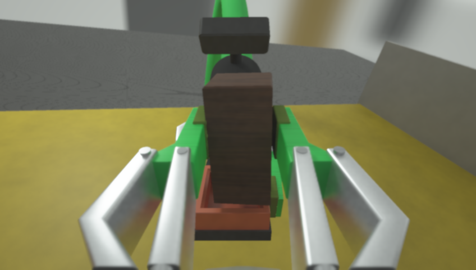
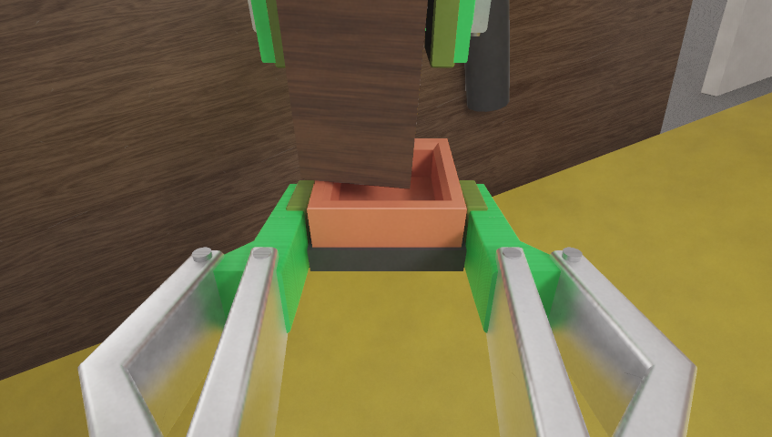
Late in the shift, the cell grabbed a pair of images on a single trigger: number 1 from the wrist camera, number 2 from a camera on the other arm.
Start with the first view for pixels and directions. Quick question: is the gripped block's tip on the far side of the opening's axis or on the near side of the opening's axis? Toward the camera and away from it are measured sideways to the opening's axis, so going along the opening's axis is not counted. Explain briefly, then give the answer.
The first view: tip at (244, 188), opening at (232, 186)
The second view: tip at (363, 155), opening at (386, 168)
Let g be the gap along the axis, d the offset away from the first view's camera, and s the offset to the right in the first view
s ≈ 8.0 mm
In the first view it looks -1.4 mm out along the axis: 0.74 g + 0.68 d - 0.02 s = -1.4
In the second view it looks 4.3 mm out along the axis: 0.87 g - 0.5 d - 0.01 s = 4.3
Solving: g = 2.5 mm, d = -4.5 mm
Final answer: Near side
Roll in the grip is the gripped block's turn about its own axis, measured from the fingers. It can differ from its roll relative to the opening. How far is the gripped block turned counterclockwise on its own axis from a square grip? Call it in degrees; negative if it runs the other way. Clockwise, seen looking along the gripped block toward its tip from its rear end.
-6
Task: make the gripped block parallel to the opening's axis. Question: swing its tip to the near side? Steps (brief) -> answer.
Tip at (244, 188)
50 mm back along its center line: (241, 117)
If it were straight, that would be at (244, 120)
The difference has a component of 4.2 px to the far side
At about 0.8 px/mm, that's 4.2 / 0.8 = 5.2 mm
Its rear end leans asin(5.2 / 50) = 6° that way, so its tip points to the near side
Final answer: No
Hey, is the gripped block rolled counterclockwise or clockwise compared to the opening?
Clockwise
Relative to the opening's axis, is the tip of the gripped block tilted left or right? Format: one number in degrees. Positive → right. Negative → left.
2
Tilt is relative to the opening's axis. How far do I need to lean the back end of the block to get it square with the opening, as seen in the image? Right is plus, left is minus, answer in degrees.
2°
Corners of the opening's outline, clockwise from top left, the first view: (209, 170), (256, 169), (260, 205), (203, 205)
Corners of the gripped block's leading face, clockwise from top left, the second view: (327, 127), (412, 135), (406, 188), (305, 179)
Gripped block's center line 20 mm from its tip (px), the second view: (362, 101)
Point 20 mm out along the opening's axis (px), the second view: (386, 111)
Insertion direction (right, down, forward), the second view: [0.00, 0.80, 0.60]
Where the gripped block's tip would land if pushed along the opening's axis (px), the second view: (363, 161)
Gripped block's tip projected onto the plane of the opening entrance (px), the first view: (244, 190)
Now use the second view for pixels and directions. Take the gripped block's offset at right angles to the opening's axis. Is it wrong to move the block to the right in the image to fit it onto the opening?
No
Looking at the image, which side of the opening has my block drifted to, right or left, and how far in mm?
Left, 8.0 mm
